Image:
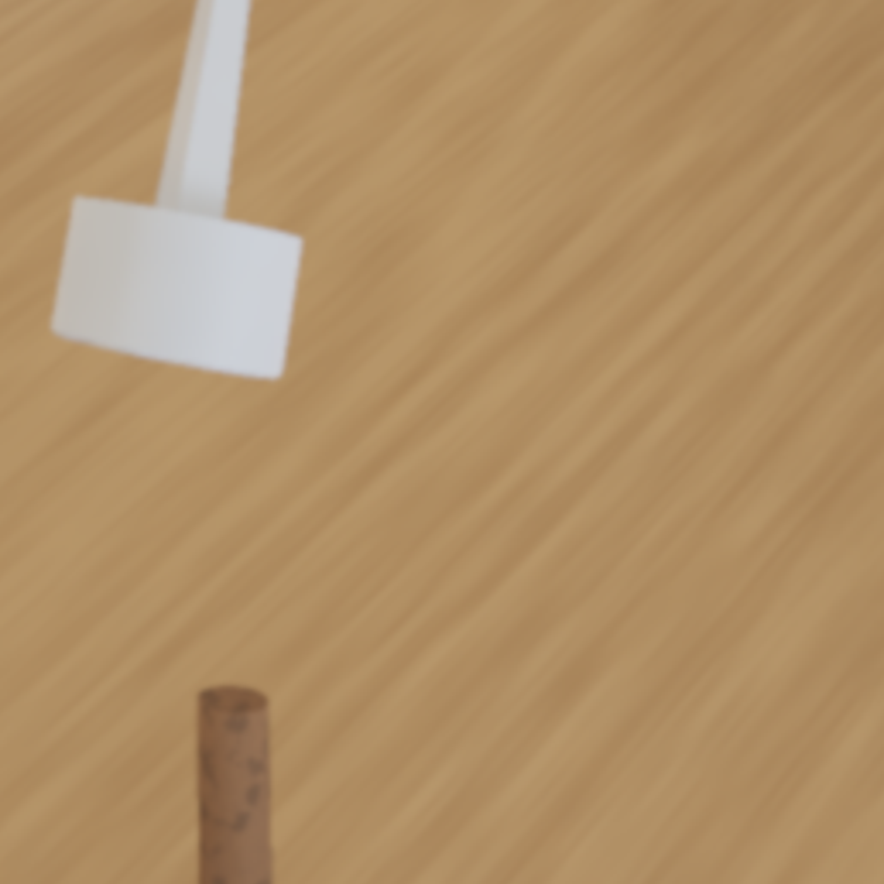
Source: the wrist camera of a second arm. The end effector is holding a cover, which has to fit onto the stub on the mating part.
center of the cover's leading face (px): [164, 355]
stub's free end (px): [232, 699]
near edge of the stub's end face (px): [233, 713]
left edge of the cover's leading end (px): [51, 332]
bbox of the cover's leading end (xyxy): [51, 332, 279, 378]
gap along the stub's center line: 25 mm
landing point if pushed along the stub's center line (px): [169, 714]
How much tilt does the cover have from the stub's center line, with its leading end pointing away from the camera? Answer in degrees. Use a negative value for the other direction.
-8
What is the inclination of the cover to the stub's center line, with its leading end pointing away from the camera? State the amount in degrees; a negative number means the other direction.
-8
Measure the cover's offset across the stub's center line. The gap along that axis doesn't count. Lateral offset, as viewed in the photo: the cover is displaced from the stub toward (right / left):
Left
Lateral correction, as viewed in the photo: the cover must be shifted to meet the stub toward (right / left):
Right
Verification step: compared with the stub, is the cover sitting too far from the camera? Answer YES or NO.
NO
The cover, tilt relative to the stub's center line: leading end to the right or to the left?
left
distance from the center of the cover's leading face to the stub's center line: 6 mm
